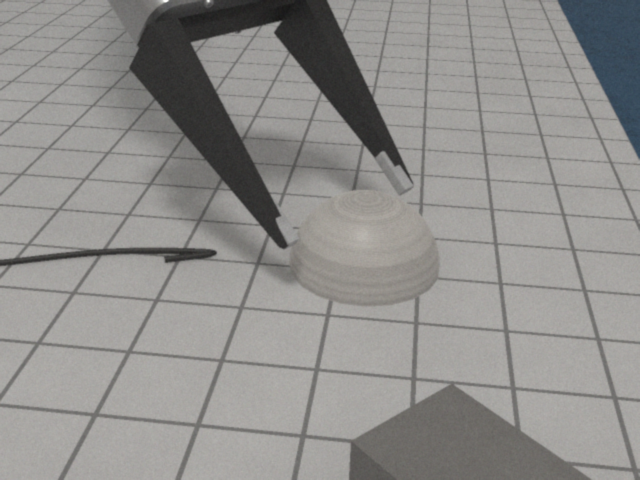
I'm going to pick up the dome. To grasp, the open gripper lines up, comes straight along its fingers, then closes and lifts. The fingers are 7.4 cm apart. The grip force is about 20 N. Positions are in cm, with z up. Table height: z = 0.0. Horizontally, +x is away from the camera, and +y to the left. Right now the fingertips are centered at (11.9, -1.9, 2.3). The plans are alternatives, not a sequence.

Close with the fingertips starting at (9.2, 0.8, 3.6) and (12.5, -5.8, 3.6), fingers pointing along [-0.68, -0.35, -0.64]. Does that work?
No

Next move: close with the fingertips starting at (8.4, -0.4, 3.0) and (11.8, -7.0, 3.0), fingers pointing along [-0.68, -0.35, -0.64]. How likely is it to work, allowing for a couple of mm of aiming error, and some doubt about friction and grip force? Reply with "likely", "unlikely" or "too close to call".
unlikely
